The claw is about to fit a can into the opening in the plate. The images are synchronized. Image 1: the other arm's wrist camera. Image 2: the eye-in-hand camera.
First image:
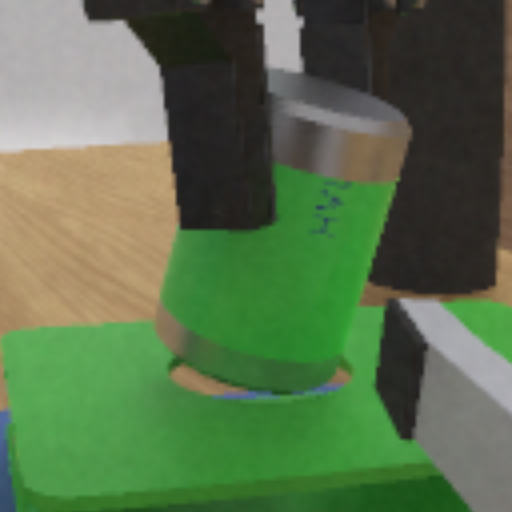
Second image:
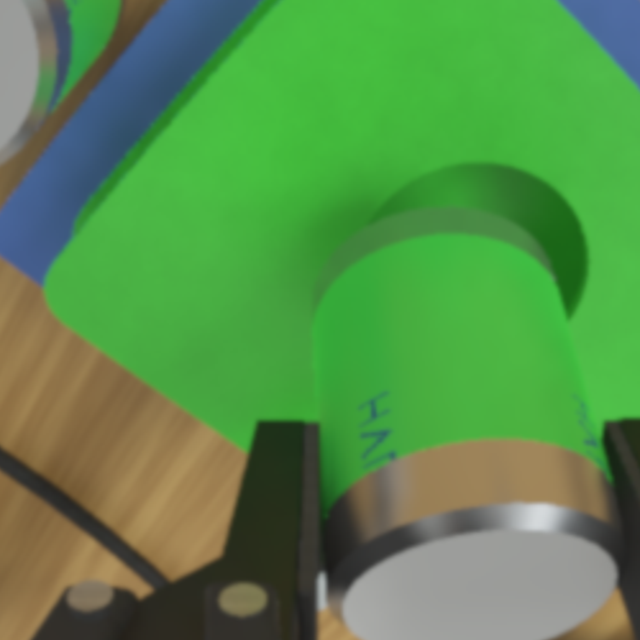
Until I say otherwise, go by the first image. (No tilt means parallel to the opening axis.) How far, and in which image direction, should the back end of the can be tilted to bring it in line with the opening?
14° to the left
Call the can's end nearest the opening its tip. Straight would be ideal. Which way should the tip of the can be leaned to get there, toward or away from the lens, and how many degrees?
Toward the lens, 6°
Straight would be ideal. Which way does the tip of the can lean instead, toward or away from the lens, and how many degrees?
Away from the lens, 6°
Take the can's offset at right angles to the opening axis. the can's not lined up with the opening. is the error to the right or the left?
to the left
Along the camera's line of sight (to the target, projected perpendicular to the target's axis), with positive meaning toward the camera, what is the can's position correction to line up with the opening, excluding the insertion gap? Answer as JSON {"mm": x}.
{"mm": -6.4}
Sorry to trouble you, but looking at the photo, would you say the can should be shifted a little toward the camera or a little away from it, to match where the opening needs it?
away
